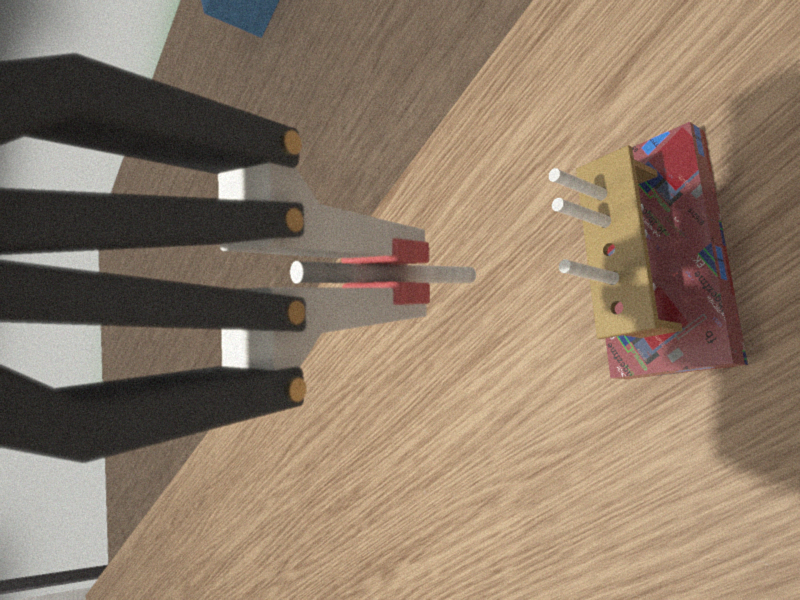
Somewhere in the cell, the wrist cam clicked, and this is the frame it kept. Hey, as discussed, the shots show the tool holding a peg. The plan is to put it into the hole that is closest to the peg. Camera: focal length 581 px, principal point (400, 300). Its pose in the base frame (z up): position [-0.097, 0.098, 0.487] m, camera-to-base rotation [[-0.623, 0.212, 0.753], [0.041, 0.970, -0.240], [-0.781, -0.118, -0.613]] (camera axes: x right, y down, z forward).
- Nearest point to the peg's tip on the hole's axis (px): (460, 276)
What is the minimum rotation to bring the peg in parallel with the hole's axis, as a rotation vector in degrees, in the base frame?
[9, 3, 0]
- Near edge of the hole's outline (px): (622, 309)
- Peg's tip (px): (469, 275)
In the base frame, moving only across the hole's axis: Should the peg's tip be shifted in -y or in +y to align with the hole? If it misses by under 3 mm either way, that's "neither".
neither
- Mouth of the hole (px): (616, 307)
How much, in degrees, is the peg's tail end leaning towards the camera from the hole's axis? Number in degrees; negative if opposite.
+6
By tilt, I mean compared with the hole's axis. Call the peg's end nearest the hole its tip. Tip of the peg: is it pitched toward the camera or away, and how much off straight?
Away, 6°
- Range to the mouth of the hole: 25.4 cm
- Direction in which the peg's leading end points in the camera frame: [0.74, -0.02, 0.67]
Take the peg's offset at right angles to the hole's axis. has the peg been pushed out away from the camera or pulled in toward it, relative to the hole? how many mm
pulled in toward the camera, 4 mm
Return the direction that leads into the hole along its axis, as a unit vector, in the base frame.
[0.00, 0.00, -1.00]
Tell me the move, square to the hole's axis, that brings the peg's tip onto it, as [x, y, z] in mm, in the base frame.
[4.0, -0.5, 0.0]
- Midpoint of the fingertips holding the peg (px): (402, 274)
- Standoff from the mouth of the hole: 89 mm
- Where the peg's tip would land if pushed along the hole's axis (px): (625, 307)
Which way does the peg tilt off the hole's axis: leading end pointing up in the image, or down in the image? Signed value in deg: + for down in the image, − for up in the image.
-7
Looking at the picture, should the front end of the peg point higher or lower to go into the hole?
lower
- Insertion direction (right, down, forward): [0.78, 0.12, 0.61]
